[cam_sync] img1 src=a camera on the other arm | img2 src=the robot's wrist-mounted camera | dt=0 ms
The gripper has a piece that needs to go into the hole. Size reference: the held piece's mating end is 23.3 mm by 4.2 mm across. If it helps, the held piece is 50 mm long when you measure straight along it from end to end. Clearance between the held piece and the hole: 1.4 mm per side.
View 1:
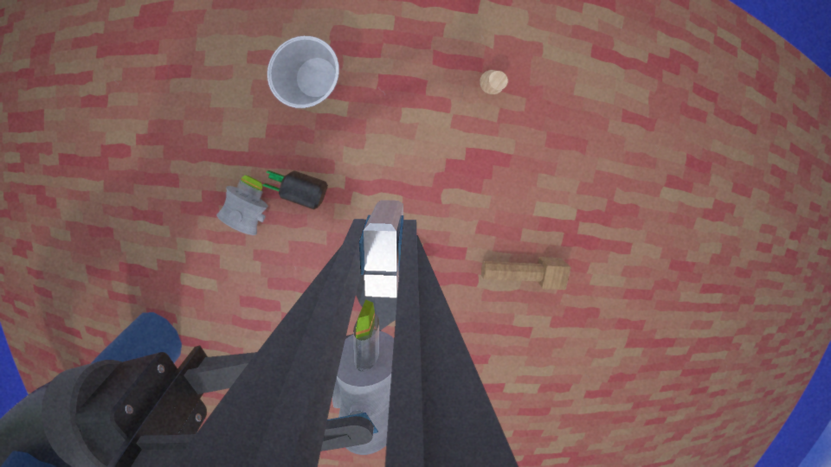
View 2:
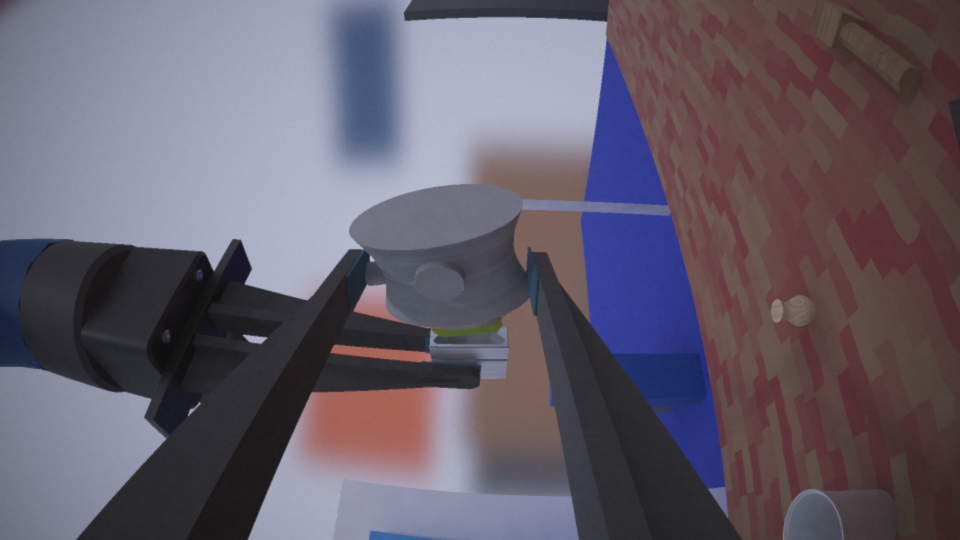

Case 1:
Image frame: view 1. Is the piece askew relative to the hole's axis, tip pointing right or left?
right

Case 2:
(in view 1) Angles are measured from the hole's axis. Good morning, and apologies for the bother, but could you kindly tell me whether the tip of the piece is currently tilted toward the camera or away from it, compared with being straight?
Away

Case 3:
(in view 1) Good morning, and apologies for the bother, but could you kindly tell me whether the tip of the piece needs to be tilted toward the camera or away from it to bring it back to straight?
Toward

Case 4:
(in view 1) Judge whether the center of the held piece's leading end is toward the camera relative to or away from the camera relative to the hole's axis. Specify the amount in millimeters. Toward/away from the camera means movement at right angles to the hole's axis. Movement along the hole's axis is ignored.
away, 1 mm
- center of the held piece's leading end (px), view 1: [366, 308]
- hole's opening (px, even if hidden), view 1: [386, 276]
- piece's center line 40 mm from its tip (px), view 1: [368, 399]
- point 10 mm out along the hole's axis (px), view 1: [386, 301]
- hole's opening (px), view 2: [469, 336]
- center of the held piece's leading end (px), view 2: [469, 330]
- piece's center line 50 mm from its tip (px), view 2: [432, 215]
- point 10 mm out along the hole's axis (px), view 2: [469, 319]
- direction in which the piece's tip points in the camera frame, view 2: [0.17, 0.69, 0.70]
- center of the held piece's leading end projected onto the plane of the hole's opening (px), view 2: [469, 353]
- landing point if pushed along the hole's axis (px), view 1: [365, 275]
